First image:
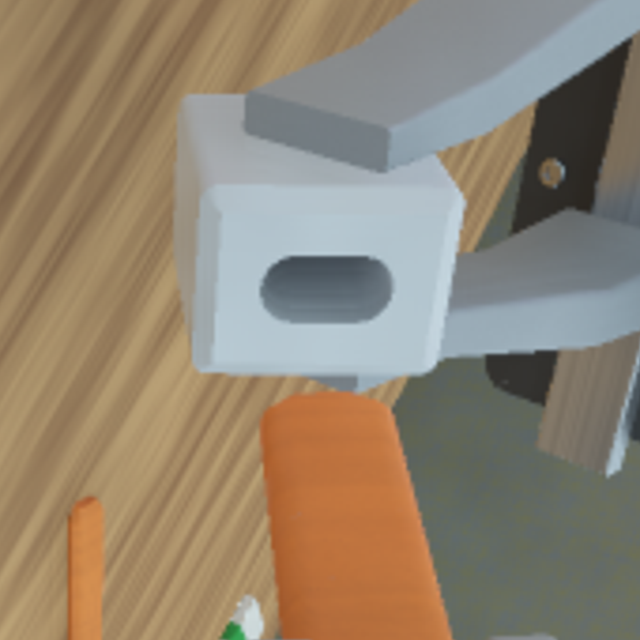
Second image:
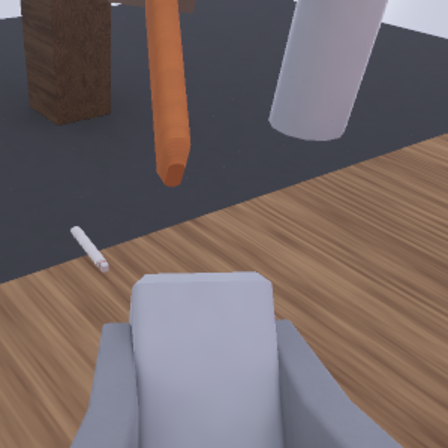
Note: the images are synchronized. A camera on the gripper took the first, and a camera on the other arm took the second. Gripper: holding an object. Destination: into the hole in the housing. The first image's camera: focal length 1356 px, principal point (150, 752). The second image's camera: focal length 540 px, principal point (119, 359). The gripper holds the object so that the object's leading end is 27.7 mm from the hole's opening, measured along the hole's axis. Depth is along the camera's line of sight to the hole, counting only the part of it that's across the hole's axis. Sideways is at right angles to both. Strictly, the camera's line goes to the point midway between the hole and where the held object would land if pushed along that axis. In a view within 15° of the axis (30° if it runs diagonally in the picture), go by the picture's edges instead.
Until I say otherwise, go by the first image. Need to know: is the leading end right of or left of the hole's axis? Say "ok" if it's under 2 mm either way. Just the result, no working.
Left
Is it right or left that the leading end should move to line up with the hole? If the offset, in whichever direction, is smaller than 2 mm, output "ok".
Right
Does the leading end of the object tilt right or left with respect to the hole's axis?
Right
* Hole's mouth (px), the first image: (327, 290)
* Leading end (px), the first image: (322, 407)
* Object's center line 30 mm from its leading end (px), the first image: (353, 571)
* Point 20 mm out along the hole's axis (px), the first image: (354, 362)
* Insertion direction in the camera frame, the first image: [-0.05, -0.65, 0.76]
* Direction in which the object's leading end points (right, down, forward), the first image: [0.01, -0.66, 0.75]
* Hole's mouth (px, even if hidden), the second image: (191, 297)
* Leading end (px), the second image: (174, 175)
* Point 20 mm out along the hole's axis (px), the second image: (186, 199)
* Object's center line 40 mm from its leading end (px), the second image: (161, 19)
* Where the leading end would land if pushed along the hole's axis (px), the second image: (180, 304)
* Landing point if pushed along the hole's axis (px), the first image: (288, 301)
